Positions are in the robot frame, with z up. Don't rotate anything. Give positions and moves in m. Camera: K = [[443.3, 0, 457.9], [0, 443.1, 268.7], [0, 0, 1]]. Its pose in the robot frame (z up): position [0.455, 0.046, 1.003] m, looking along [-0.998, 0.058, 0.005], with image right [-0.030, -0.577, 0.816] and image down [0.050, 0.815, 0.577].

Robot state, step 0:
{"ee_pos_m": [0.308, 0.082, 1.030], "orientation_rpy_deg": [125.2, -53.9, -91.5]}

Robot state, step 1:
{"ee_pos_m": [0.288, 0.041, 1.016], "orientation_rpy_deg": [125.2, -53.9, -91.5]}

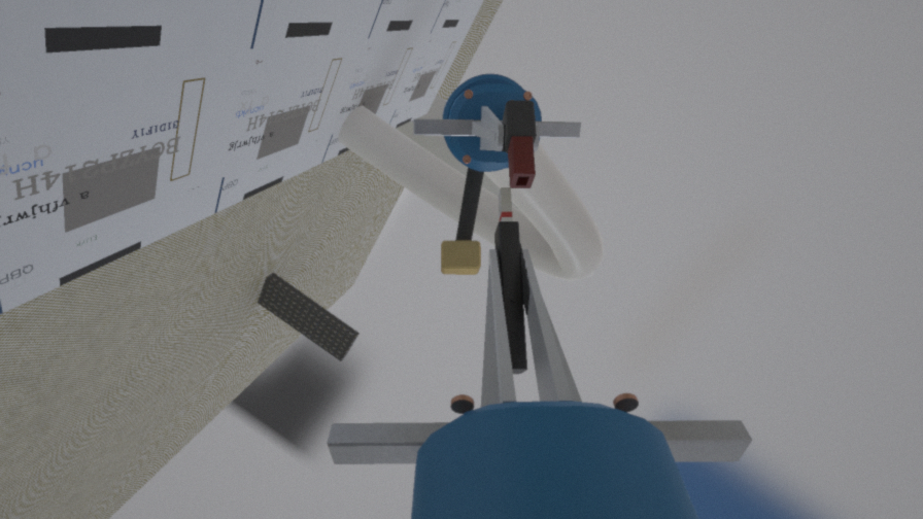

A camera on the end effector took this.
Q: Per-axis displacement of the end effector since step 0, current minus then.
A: [-0.020, -0.041, -0.014]
